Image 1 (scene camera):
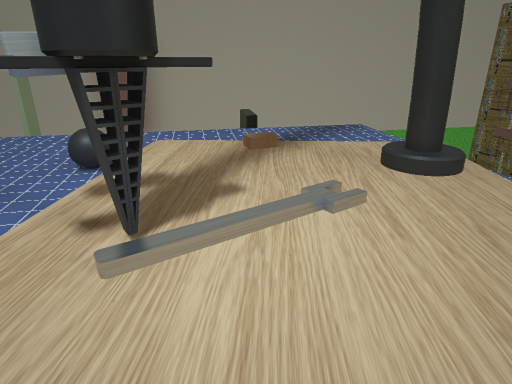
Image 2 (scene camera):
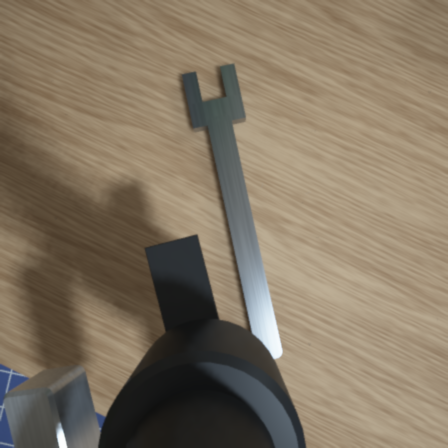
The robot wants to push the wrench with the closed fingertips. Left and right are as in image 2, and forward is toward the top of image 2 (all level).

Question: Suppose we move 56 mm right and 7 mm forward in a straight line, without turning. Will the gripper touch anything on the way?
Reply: Yes.
